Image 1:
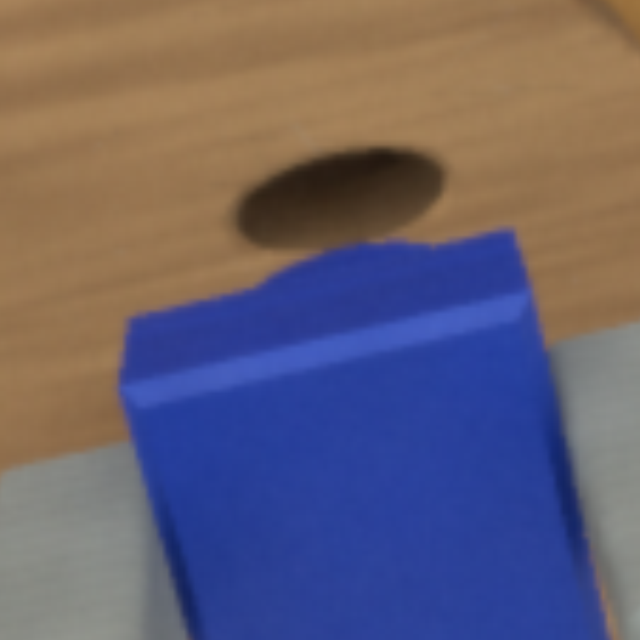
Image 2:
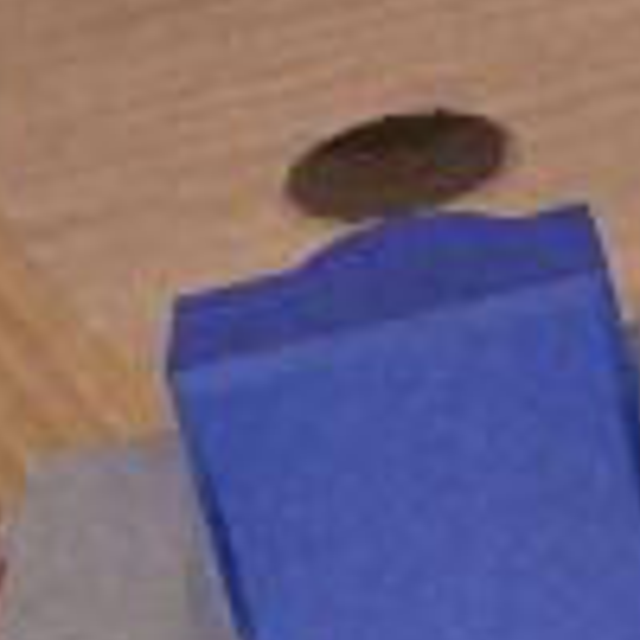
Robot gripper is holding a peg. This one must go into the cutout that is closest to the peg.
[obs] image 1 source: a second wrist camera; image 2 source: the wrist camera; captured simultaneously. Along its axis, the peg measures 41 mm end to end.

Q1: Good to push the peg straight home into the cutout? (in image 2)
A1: Yes. It's lined up and straight, so push it straight in.

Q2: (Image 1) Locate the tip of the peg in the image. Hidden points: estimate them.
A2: [350, 291]

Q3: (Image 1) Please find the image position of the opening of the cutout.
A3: [340, 203]

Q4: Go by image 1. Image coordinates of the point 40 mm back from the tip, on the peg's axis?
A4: [372, 530]

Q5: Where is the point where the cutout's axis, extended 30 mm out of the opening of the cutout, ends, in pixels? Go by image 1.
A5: [355, 337]

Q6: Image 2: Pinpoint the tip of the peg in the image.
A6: [407, 264]

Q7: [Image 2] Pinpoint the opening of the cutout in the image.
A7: [397, 169]

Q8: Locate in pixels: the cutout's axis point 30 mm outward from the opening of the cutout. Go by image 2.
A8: [412, 313]

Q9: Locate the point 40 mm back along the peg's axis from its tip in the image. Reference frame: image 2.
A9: [438, 529]

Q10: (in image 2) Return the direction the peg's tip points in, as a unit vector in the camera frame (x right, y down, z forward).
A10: [-0.02, -0.34, 0.94]

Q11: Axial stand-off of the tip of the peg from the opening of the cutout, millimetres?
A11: 20.7 mm

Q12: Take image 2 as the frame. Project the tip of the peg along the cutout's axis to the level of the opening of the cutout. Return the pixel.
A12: [397, 170]

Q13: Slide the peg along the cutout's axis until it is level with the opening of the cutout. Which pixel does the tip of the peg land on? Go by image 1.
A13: [340, 203]
